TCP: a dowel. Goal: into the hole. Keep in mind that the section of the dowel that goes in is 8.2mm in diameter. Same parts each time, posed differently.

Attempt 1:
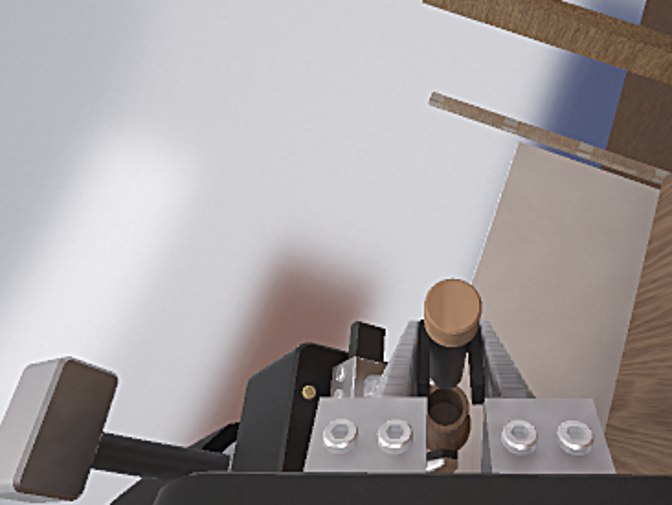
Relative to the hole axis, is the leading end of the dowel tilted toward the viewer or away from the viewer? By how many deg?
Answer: 3° away
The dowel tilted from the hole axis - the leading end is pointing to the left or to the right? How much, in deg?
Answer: 1° left
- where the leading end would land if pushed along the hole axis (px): (444, 399)
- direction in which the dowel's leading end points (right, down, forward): [0.01, 0.53, 0.85]
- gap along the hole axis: 24 mm

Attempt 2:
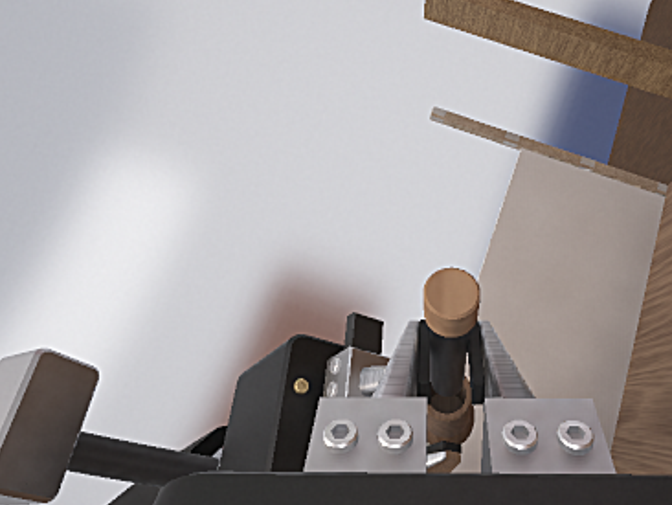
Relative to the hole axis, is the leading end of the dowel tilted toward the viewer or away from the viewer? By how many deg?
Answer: 0°
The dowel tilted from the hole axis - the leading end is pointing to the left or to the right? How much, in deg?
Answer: 0°
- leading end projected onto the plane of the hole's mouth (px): (446, 391)
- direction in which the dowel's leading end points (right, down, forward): [0.02, 0.61, 0.79]
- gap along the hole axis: 8 mm

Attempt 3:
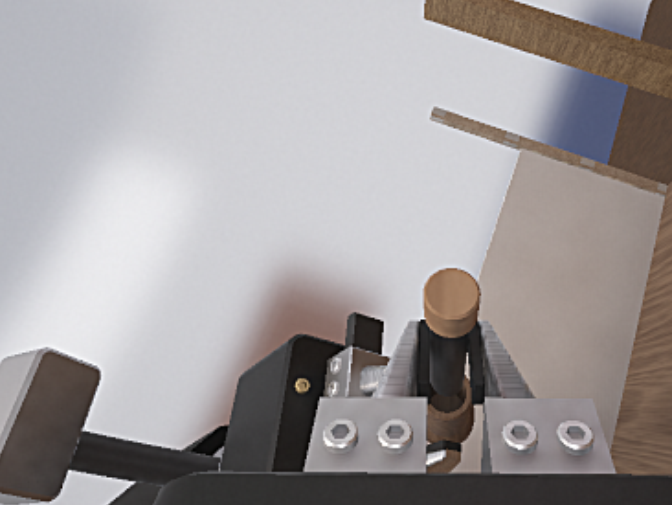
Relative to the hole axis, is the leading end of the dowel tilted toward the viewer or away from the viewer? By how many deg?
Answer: 0°
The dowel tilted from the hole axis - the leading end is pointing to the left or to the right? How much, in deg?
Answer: 0°
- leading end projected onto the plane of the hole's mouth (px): (446, 392)
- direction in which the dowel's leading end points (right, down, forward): [0.02, 0.61, 0.79]
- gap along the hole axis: 9 mm

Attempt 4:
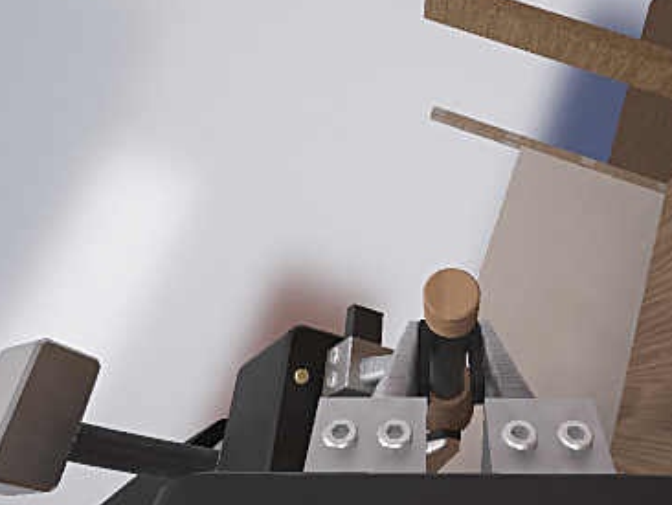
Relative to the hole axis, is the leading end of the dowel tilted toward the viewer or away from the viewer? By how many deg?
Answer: 0°
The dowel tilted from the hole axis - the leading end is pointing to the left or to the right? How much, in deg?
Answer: 0°
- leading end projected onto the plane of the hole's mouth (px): (446, 389)
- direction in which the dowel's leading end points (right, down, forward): [0.02, 0.61, 0.79]
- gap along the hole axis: 7 mm

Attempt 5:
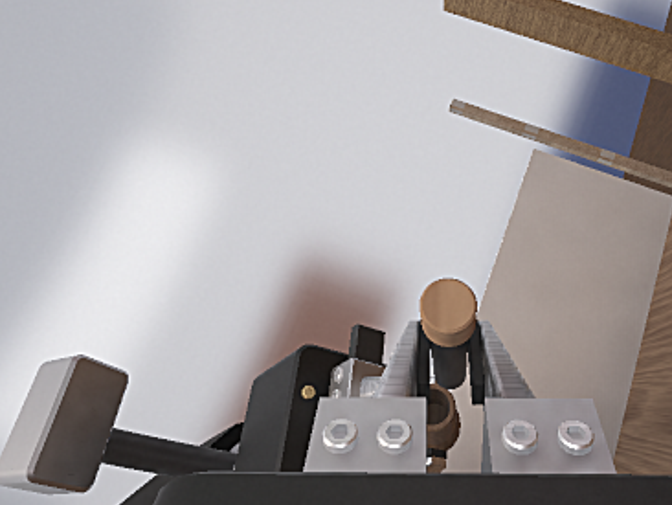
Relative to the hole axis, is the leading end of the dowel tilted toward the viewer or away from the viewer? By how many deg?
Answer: 4° away
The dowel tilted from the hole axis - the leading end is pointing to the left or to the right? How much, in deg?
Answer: 0°
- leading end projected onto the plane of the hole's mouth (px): (450, 406)
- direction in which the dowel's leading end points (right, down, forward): [0.05, 0.54, 0.84]
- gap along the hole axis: 29 mm

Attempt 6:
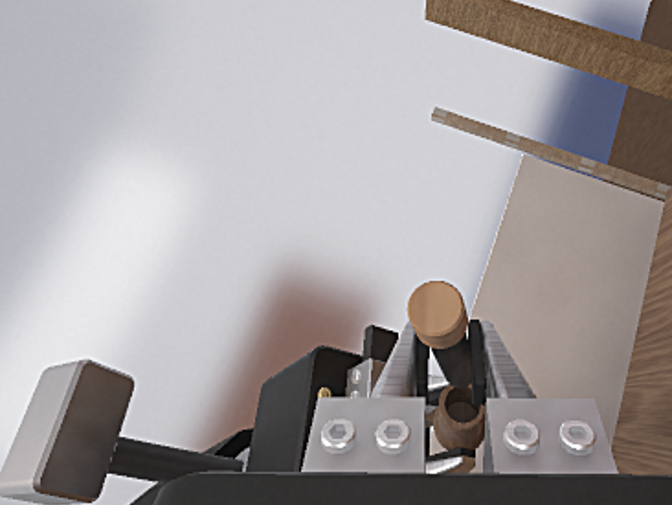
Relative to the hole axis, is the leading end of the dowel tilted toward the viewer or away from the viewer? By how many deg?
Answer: 7° away
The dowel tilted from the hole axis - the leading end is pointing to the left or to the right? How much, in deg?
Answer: 7° right
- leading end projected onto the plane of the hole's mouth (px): (457, 403)
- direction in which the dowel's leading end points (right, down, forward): [0.15, 0.52, 0.84]
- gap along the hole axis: 26 mm

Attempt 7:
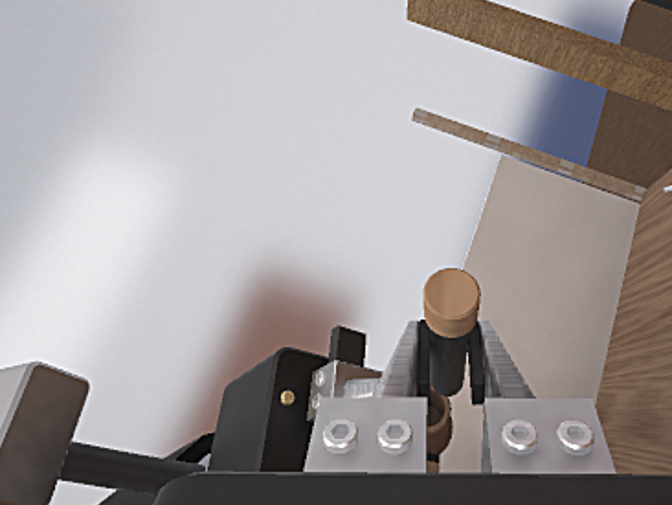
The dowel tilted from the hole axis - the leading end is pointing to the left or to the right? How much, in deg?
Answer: 2° right
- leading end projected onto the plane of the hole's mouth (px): (443, 406)
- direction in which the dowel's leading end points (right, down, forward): [0.02, 0.61, 0.79]
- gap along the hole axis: 21 mm

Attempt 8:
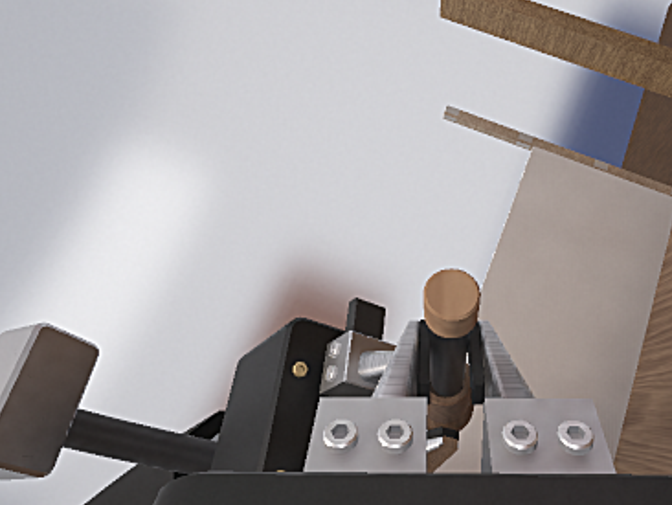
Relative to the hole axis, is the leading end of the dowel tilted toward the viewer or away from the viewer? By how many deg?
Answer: 0°
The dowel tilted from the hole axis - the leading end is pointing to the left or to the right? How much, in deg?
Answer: 0°
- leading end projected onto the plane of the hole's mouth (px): (447, 382)
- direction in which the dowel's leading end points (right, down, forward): [0.02, 0.60, 0.80]
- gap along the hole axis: 2 mm
